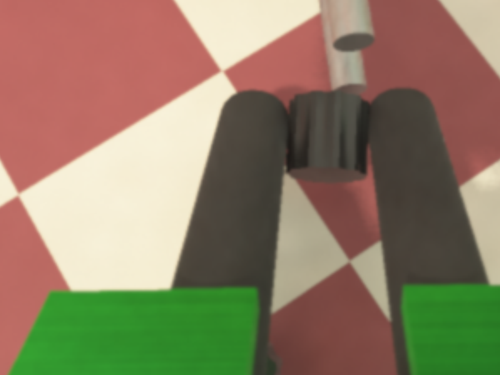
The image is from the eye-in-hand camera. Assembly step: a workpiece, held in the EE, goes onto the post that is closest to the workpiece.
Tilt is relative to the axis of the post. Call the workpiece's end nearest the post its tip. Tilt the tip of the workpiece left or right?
Left
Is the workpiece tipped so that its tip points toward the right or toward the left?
Its tip points toward the right.
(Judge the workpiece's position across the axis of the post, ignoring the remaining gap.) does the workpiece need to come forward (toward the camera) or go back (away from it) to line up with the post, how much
back, 2.2 mm
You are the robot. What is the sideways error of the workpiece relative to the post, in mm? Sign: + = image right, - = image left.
-4.0 mm
